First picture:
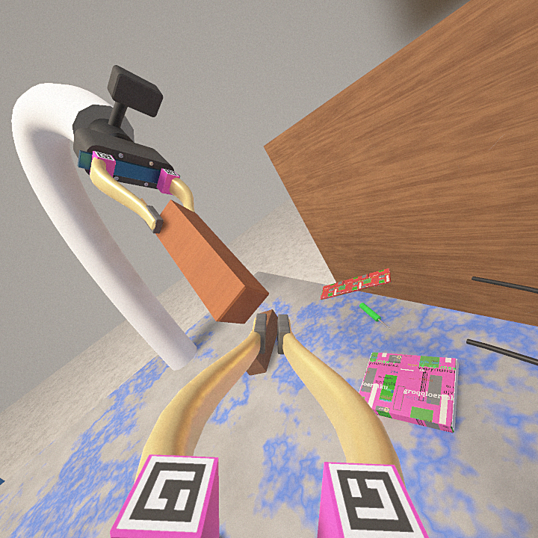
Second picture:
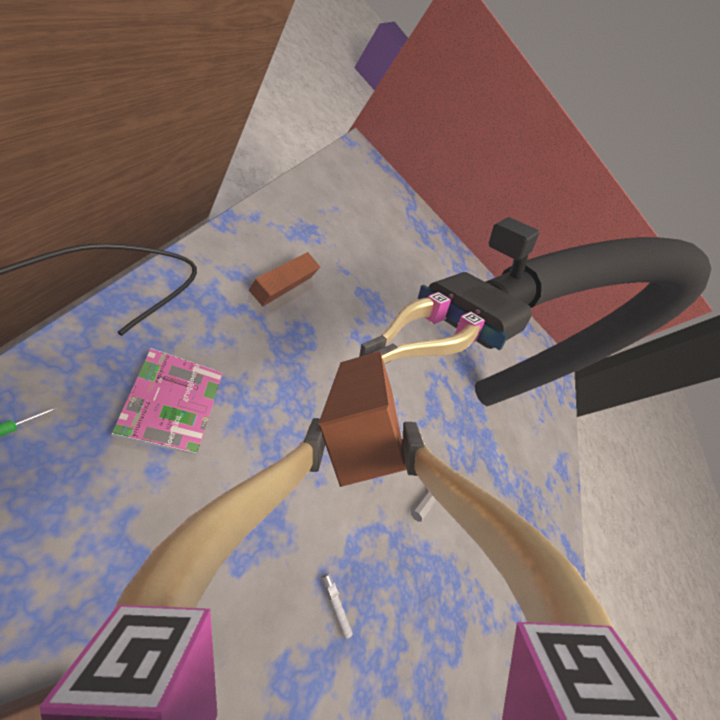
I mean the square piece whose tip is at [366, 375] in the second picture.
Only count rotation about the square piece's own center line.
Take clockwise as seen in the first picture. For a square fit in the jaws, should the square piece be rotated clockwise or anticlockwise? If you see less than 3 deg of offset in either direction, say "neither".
Anticlockwise
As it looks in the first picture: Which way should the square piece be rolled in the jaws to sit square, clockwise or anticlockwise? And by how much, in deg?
Anticlockwise, 18.6 deg
